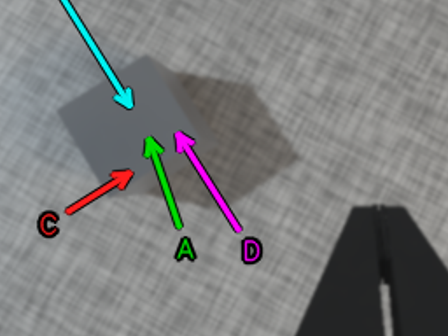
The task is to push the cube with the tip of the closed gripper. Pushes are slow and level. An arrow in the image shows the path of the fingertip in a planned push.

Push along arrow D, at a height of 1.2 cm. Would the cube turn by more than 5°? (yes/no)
yes
